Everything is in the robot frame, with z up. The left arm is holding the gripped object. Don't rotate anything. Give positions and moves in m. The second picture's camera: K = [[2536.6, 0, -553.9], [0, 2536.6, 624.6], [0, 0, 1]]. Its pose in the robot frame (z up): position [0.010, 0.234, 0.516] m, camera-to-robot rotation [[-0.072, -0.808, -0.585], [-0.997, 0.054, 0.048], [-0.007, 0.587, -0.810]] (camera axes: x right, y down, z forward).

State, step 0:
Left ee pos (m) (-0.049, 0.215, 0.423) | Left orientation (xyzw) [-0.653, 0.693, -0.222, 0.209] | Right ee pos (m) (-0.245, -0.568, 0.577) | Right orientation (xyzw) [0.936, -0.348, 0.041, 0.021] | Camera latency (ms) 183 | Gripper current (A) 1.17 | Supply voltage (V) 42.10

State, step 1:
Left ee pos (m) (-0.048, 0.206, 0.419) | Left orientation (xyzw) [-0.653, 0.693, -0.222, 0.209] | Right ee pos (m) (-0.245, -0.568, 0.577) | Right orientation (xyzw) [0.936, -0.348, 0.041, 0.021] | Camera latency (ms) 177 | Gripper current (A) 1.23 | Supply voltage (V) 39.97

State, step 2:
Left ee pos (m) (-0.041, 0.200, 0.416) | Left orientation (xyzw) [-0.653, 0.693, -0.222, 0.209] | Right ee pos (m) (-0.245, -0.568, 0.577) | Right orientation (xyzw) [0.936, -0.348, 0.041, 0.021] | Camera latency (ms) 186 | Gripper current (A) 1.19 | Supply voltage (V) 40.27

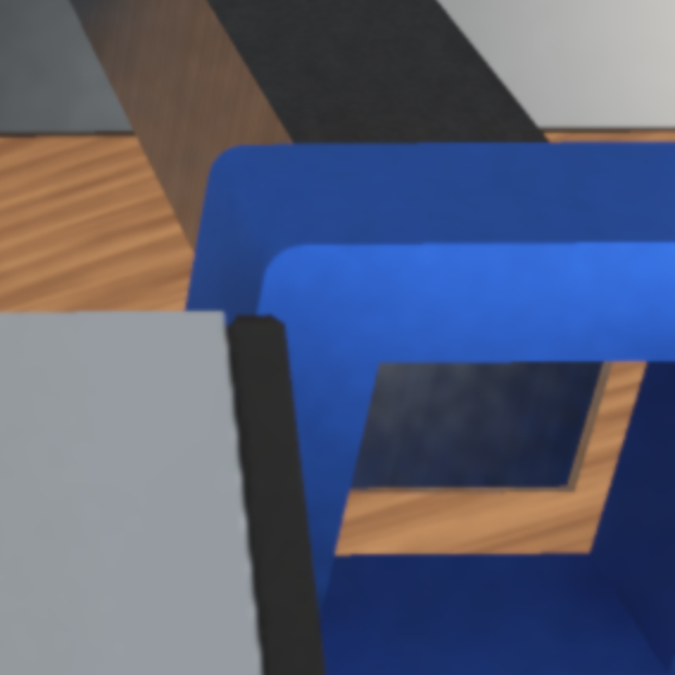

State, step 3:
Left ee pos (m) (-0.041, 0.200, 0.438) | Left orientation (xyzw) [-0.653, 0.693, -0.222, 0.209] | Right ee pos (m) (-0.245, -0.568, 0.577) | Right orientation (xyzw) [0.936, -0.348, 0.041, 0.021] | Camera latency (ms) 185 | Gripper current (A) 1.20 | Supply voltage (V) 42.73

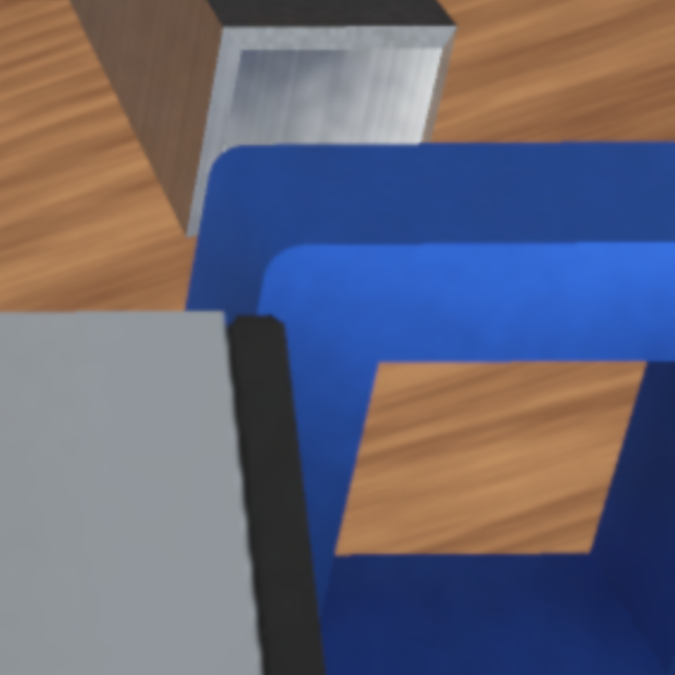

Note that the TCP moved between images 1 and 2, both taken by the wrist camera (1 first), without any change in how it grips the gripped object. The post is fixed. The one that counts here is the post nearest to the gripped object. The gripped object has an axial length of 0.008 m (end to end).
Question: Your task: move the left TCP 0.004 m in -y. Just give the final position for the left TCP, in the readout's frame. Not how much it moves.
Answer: (-0.041, 0.196, 0.438)
